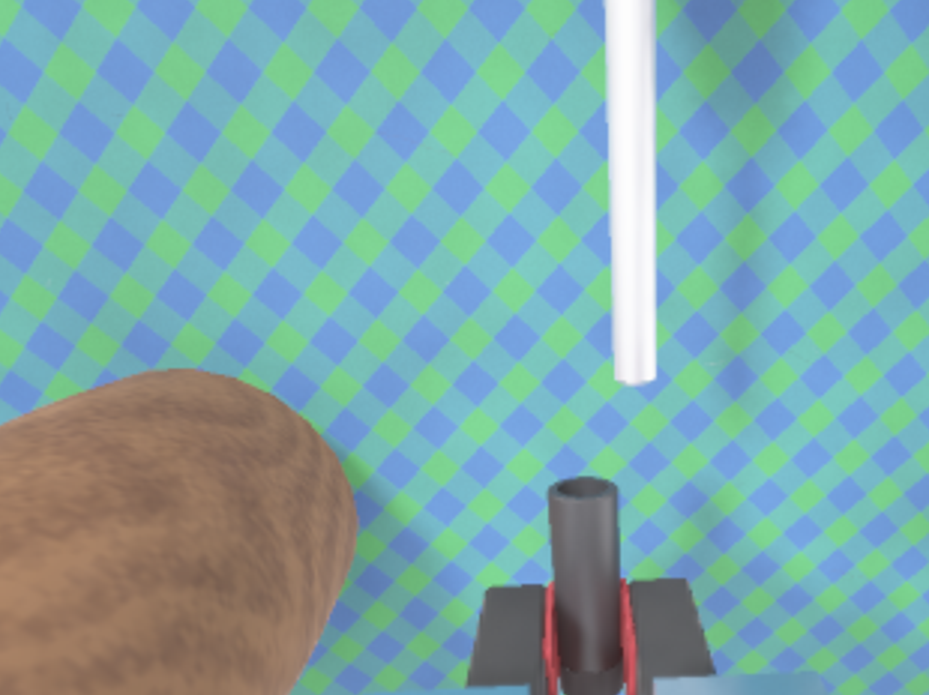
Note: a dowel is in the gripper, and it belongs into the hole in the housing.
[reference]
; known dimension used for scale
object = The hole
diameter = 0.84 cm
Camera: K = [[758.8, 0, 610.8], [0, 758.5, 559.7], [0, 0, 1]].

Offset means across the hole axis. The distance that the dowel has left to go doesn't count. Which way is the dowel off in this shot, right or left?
It's off to the right.

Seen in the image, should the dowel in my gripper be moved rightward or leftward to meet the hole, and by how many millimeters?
Leftward, 9.3 mm

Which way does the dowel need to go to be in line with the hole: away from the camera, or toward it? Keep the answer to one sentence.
It needs to go toward the camera.

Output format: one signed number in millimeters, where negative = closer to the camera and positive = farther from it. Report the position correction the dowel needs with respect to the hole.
-8.1
